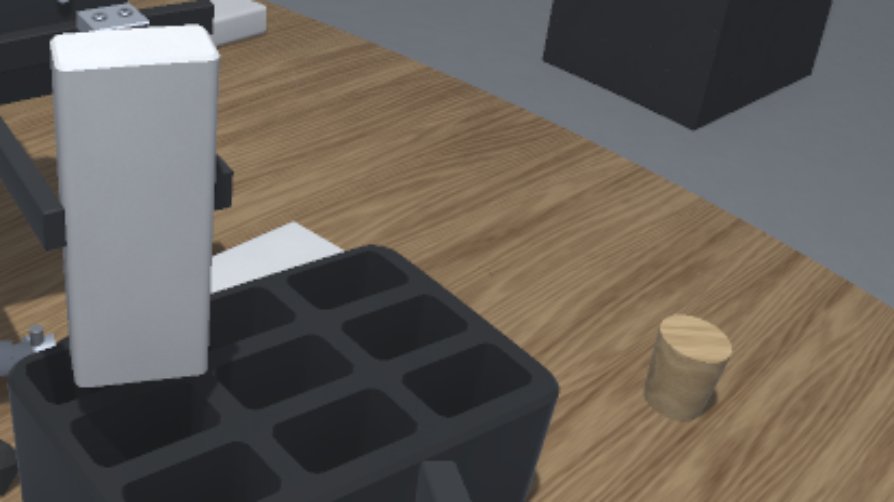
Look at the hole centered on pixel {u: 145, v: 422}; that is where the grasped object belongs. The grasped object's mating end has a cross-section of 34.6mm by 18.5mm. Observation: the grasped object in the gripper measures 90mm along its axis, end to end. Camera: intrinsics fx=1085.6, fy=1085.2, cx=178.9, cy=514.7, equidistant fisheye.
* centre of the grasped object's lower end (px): (137,360)
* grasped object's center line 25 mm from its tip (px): (136,284)
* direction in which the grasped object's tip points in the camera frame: [-0.01, 0.66, 0.75]
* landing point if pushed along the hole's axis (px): (138,392)
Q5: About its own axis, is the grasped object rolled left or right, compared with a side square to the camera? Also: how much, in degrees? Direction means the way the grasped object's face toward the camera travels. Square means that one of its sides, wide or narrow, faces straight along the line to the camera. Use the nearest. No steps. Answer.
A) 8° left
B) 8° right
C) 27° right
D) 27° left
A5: B
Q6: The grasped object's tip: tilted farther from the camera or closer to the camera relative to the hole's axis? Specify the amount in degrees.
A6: 3° farther
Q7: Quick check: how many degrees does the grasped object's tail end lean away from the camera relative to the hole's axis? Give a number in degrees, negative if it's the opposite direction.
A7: -3
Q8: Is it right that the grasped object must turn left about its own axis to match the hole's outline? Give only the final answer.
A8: no
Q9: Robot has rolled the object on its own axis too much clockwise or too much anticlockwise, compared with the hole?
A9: clockwise
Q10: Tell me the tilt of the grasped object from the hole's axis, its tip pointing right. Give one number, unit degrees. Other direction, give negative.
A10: 0
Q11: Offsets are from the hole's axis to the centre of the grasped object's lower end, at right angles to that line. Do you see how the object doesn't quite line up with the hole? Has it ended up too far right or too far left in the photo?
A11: It's ended up too far left.
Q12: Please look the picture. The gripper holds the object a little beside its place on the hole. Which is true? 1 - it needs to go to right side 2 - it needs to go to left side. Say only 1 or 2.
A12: 1
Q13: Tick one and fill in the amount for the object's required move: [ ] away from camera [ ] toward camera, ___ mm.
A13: Toward camera, 12.4 mm
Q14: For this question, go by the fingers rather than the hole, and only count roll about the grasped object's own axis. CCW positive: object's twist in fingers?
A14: -14°
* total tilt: 3°
